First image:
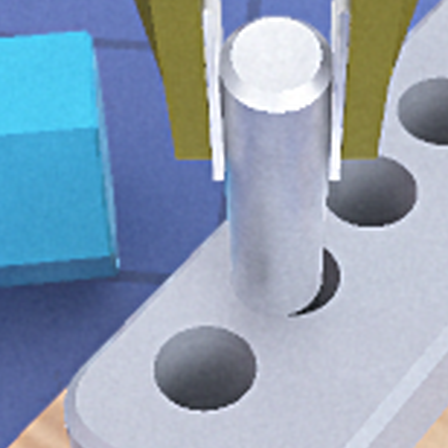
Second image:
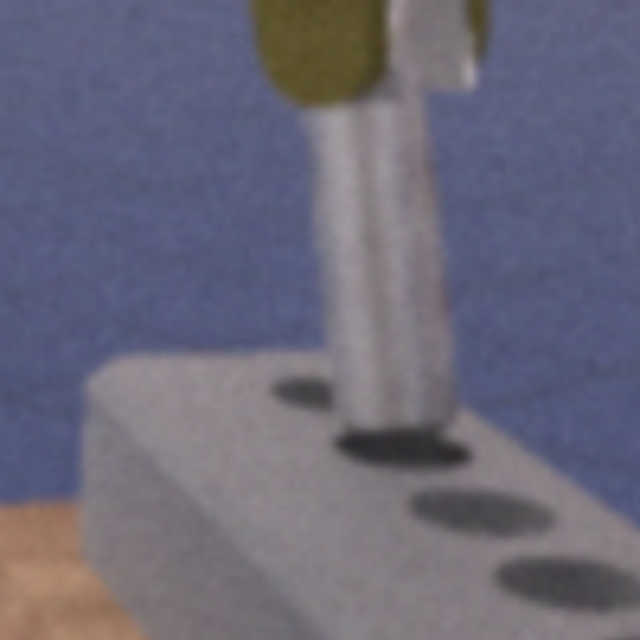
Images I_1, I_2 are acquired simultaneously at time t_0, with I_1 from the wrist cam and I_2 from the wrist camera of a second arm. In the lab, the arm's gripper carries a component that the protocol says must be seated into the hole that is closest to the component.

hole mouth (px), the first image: (290, 275)
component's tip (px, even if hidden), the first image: (276, 280)
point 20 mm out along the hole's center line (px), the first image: (291, 148)
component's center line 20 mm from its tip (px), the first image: (276, 180)
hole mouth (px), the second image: (403, 449)
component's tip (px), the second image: (399, 430)
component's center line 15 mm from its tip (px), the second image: (378, 234)
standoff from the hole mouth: 0.9 mm
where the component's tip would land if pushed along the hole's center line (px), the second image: (398, 441)
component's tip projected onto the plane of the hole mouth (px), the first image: (276, 285)
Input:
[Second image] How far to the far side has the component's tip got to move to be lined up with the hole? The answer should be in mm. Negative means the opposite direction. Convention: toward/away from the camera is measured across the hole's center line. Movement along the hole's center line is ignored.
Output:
-2.1
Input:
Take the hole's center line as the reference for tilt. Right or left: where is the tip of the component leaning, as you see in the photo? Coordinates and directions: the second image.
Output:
right
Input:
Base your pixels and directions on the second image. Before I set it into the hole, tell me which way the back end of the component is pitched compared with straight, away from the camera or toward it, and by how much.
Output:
Away from the camera by 5°
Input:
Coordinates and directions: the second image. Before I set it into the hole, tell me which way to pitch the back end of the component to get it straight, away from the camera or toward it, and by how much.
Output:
Toward the camera by 5°
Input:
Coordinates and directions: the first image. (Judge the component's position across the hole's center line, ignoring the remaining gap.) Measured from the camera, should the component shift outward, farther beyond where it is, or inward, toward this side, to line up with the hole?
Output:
Outward
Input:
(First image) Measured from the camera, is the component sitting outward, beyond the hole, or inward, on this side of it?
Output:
Inward
